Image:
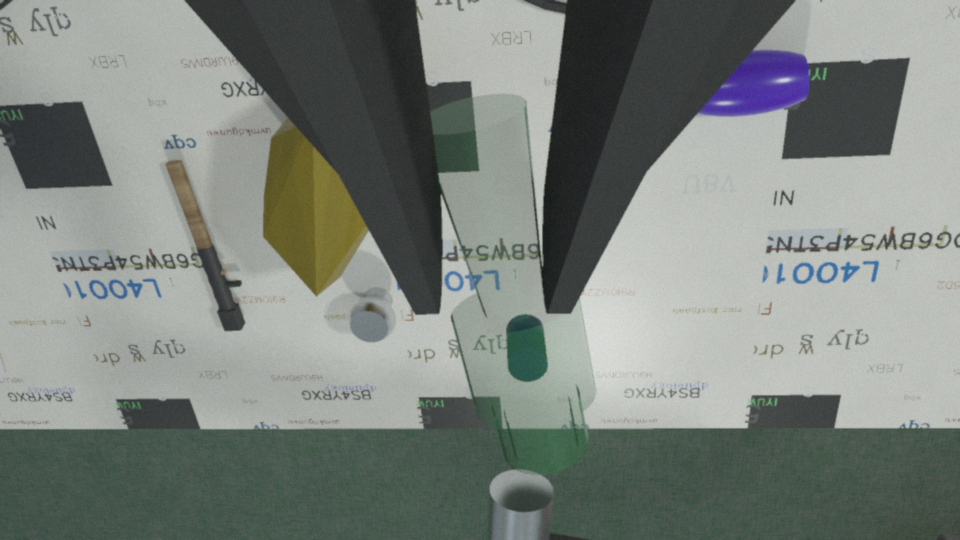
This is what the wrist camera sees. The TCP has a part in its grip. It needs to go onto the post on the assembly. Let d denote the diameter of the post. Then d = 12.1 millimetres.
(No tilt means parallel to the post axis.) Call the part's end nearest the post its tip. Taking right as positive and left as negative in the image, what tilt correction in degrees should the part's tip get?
-14°
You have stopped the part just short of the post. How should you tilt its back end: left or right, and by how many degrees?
Right, 14°
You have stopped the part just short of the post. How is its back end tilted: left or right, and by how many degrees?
Left, 14°
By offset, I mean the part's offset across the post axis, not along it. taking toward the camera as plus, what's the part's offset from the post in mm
-4 mm
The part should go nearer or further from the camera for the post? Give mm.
Nearer, 4 mm.
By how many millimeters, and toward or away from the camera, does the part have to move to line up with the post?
4 mm toward the camera.
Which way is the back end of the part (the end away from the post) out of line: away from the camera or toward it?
Toward it
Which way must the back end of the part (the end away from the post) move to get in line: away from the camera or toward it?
Away from the camera
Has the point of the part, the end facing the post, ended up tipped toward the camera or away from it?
Away from it
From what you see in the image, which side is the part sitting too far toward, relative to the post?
The right
